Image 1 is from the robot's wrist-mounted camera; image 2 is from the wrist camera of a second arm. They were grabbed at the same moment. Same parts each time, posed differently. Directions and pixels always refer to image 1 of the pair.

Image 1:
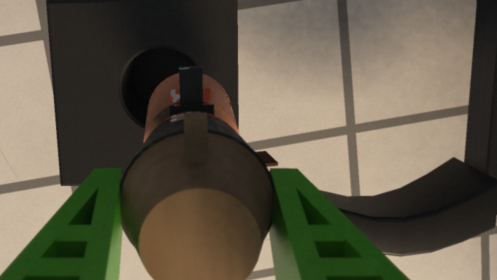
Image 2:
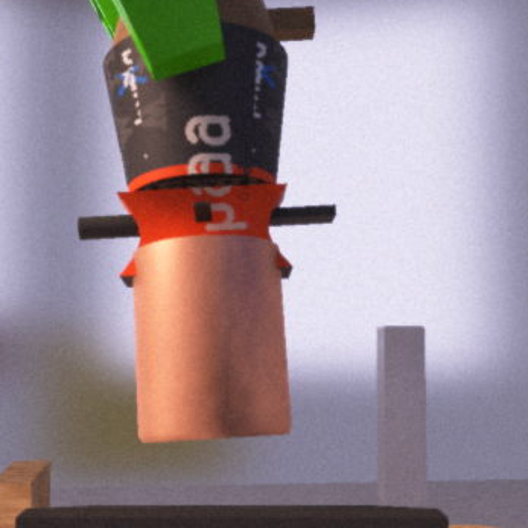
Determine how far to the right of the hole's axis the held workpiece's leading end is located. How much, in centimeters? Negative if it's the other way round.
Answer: 0.66
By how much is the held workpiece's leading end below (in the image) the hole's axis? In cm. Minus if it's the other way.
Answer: 0.30
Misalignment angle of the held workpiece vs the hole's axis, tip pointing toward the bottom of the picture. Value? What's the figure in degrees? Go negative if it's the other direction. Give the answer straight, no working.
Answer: -3
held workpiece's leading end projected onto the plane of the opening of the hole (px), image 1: [191, 102]

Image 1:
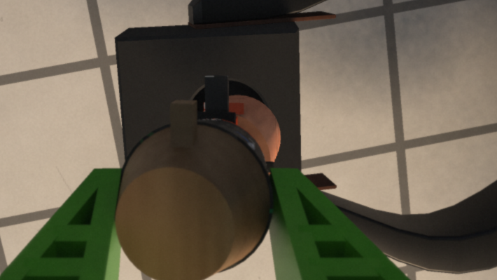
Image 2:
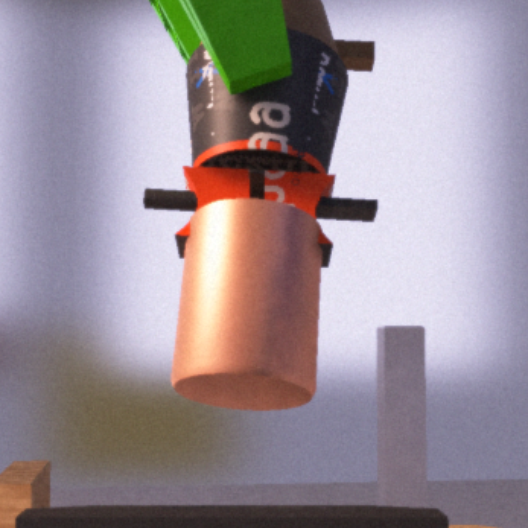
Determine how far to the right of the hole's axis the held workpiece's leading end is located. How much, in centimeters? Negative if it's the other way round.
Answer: 0.29
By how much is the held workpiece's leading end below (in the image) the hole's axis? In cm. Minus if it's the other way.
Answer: -0.02
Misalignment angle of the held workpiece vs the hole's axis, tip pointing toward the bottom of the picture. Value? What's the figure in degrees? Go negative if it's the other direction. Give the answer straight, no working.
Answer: 4
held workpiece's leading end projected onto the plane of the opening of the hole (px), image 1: [239, 119]
